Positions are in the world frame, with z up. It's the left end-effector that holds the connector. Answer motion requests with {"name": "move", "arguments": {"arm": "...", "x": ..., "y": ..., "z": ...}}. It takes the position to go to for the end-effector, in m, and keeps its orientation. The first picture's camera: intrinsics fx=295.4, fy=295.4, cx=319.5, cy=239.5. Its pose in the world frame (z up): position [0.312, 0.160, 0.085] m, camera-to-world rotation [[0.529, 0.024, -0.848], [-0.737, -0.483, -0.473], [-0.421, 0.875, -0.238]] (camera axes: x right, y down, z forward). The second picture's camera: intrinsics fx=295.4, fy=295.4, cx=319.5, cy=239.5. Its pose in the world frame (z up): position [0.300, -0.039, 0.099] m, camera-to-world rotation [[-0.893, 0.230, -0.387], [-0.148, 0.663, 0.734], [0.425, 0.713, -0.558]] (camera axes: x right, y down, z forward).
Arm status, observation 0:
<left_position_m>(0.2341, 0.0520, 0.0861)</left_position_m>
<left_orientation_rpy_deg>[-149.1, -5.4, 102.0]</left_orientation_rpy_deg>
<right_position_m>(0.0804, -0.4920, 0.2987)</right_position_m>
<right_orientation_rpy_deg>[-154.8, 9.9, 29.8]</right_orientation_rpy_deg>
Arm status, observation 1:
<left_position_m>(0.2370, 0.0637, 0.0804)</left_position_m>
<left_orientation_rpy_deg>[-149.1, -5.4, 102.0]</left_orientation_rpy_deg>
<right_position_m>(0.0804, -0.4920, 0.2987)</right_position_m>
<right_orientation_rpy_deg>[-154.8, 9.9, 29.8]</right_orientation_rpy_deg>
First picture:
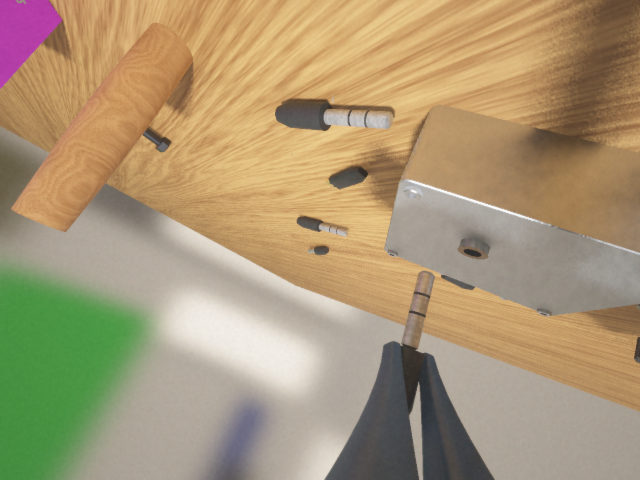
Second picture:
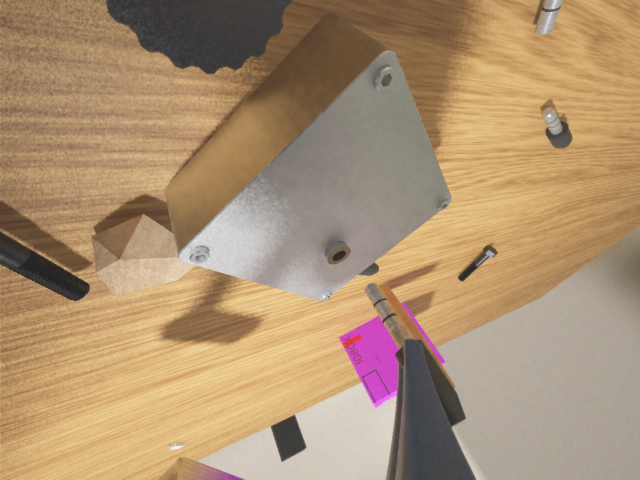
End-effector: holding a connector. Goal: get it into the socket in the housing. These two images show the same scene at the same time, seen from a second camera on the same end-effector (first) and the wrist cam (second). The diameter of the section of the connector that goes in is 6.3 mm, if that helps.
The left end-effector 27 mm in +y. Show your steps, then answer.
Now at (0.2370, 0.0637, 0.0804)
Move by (0.0000, 0.0270, 0.0000)
x: 0.2370 + 0.0000 = 0.2370
y: 0.0637 + 0.0270 = 0.0907
z: 0.0804 + 0.0000 = 0.0804
So: {"name": "move", "arguments": {"arm": "left", "x": 0.2370, "y": 0.0907, "z": 0.0804}}
